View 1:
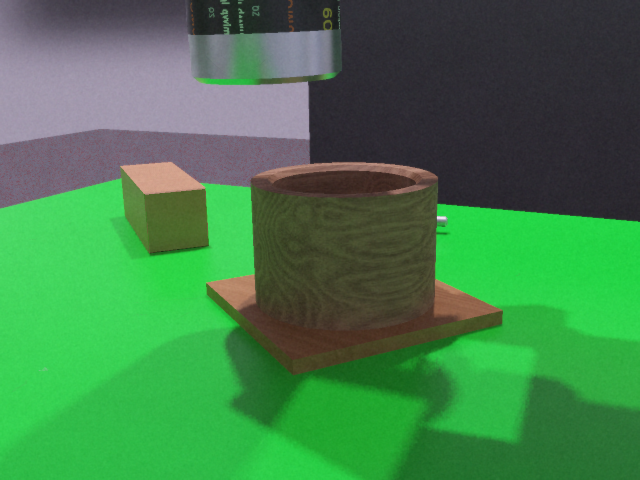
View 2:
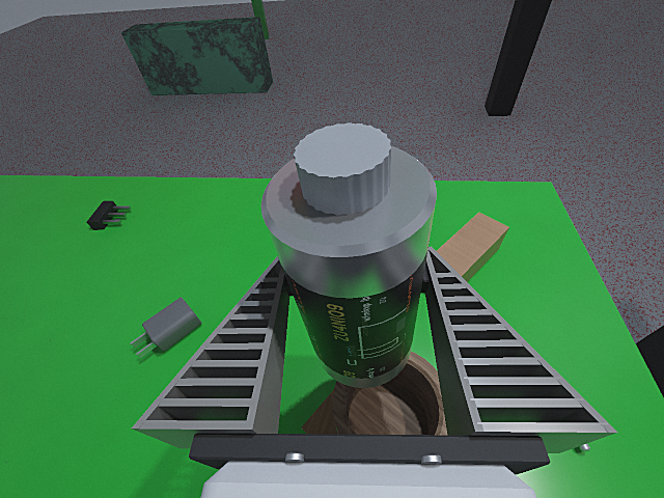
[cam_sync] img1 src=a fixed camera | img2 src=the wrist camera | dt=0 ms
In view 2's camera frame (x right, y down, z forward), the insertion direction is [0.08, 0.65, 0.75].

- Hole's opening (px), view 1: (343, 177)
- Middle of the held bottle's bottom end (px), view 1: (267, 77)
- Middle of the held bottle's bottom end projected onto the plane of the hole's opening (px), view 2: (362, 364)
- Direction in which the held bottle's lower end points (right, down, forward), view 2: [0.12, 0.65, 0.75]
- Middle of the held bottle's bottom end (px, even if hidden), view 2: (362, 339)
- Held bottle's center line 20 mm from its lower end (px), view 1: (264, 16)
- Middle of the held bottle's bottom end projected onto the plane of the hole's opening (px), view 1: (271, 182)
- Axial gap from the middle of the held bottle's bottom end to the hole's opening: 36 mm
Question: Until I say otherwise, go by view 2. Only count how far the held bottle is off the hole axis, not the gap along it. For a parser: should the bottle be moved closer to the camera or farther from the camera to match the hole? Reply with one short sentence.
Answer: It should be moved closer to the camera.
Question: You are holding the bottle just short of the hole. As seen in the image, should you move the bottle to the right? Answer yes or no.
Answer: Yes
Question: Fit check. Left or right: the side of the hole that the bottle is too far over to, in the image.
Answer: Left
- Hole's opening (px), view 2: (391, 403)
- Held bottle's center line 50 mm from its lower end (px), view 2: (356, 286)
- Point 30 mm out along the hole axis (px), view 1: (343, 93)
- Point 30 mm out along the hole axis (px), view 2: (395, 385)
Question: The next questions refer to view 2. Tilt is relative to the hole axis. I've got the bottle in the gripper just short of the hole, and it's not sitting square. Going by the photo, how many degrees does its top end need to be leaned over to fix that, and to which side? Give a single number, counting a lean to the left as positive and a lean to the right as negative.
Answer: -2°
